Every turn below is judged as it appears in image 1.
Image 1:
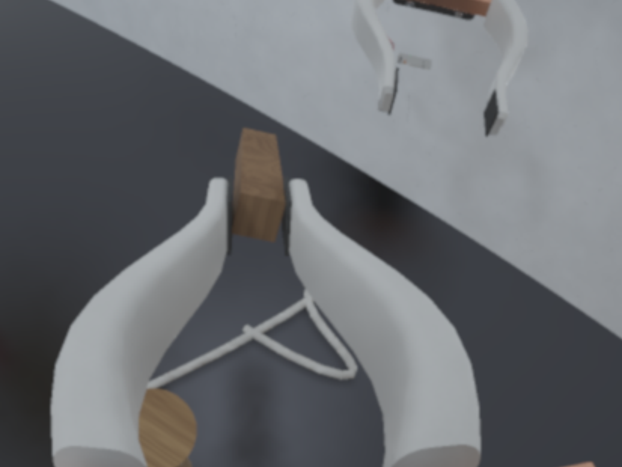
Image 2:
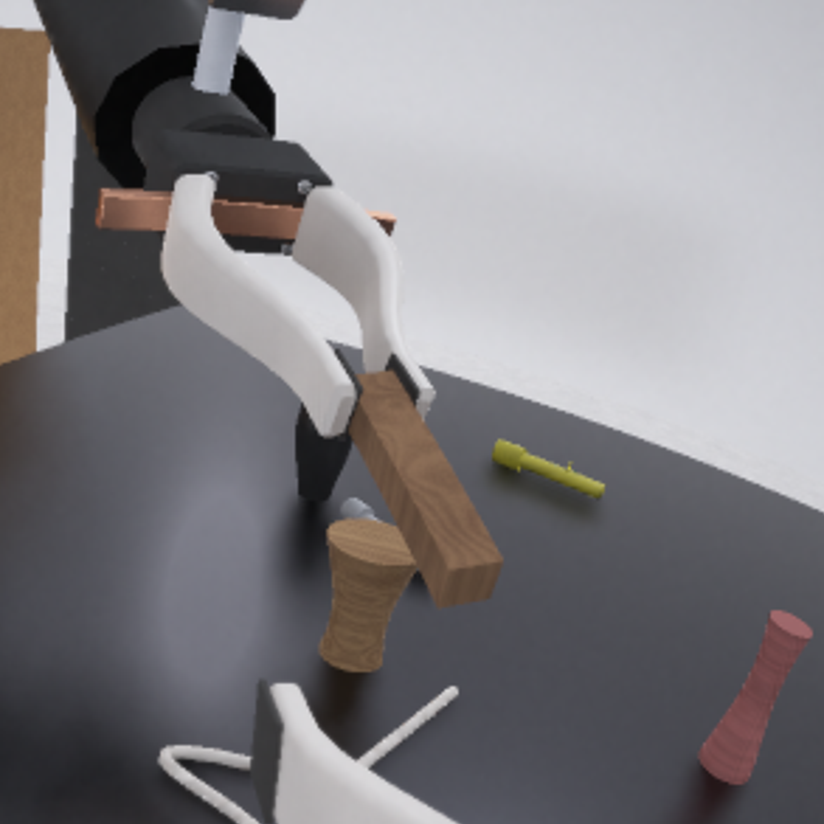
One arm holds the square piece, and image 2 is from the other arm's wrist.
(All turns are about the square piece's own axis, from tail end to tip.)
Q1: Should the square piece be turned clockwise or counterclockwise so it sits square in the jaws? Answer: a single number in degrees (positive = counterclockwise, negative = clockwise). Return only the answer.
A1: 12
